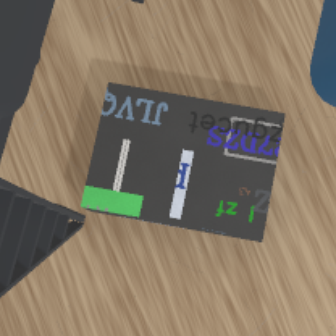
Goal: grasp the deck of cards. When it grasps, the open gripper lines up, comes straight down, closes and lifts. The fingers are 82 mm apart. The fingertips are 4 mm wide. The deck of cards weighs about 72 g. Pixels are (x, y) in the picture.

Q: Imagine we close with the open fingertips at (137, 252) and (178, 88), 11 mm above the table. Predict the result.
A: It's held firmly, and lifts cleanly.
